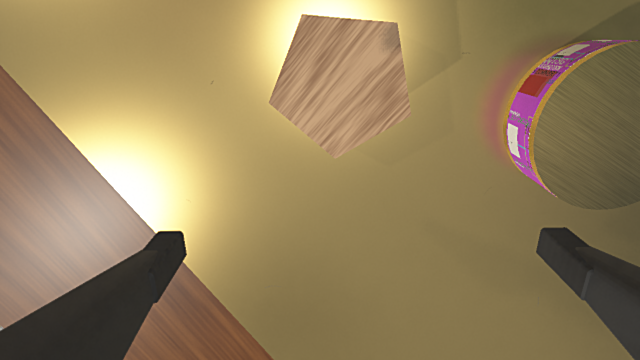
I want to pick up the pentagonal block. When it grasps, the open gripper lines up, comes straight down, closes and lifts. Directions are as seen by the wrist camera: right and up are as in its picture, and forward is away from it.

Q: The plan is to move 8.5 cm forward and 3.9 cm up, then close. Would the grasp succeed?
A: No

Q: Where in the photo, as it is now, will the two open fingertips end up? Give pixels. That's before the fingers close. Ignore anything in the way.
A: (243, 138) and (441, 136)

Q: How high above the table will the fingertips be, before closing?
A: 3.2 cm

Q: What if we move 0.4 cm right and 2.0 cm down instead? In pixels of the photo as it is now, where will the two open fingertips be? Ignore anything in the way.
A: (200, 312) and (552, 310)

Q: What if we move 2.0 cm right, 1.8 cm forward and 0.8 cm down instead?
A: (263, 258) and (565, 256)
